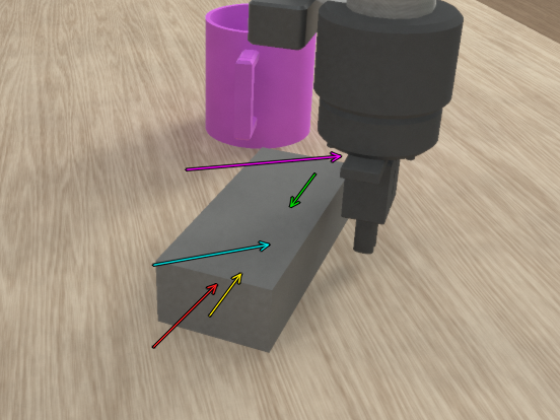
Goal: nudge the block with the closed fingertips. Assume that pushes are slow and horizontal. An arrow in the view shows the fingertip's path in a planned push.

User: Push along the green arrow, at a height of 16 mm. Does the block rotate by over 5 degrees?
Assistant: No
